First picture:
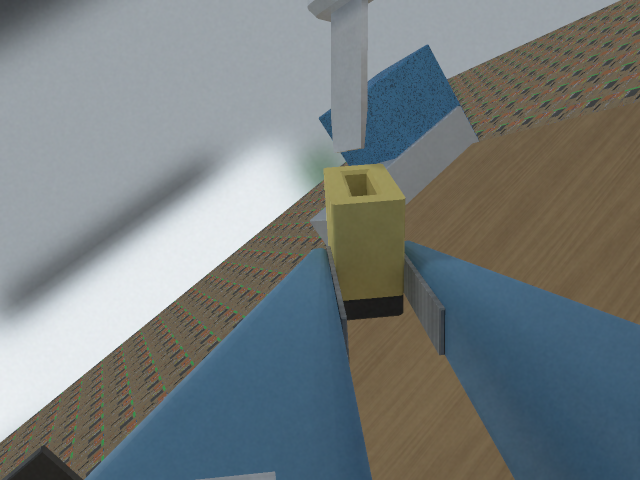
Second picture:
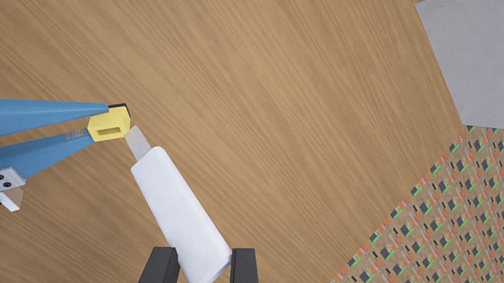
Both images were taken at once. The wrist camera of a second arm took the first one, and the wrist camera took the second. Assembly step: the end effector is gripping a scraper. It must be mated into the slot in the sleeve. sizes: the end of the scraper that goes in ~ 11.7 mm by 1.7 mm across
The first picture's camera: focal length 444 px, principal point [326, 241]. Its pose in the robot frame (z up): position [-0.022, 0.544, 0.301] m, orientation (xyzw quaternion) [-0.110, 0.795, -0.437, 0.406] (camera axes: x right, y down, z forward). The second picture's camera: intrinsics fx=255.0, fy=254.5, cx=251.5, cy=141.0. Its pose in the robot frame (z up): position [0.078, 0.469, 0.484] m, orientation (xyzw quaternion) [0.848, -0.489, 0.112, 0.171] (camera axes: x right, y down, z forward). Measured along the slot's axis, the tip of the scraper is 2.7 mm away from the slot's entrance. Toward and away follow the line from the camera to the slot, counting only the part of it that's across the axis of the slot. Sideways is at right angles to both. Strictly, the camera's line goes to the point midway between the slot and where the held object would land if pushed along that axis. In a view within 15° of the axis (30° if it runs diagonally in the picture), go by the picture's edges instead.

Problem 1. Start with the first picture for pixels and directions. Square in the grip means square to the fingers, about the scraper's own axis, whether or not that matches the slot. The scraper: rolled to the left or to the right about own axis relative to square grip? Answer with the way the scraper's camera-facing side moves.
Right
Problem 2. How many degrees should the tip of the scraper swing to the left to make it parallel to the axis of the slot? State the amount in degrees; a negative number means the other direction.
-2.2
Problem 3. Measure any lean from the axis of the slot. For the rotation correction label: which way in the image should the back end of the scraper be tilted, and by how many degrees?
Left, 2.2°
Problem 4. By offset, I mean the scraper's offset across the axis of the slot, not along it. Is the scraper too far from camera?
Yes
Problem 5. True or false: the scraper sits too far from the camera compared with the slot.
True
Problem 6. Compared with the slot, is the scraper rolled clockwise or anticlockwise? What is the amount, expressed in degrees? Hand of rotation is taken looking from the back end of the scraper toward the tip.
28.3° anticlockwise
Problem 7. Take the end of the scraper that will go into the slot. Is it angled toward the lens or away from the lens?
Toward the lens
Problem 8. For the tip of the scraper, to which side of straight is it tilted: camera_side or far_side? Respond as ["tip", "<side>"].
["tip", "camera_side"]
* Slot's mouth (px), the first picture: [360, 181]
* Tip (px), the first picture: [348, 150]
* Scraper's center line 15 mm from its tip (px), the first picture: [348, 82]
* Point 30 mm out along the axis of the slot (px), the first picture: [355, 11]
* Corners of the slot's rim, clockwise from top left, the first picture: [344, 171], [366, 170], [378, 193], [352, 195]
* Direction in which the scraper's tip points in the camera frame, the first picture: [0.00, 1.00, 0.09]
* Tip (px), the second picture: [130, 130]
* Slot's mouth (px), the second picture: [108, 131]
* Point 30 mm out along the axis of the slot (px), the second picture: [103, 162]
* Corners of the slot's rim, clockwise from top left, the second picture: [96, 131], [118, 127], [121, 132], [98, 136]
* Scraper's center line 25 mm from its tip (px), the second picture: [143, 152]
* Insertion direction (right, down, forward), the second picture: [-0.28, -0.65, 0.70]
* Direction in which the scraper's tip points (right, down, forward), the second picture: [-0.59, -0.61, 0.53]
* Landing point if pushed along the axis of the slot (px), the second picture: [130, 127]
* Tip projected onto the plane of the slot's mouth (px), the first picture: [348, 162]
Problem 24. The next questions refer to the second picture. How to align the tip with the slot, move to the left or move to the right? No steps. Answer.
Left
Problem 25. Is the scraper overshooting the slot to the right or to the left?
right
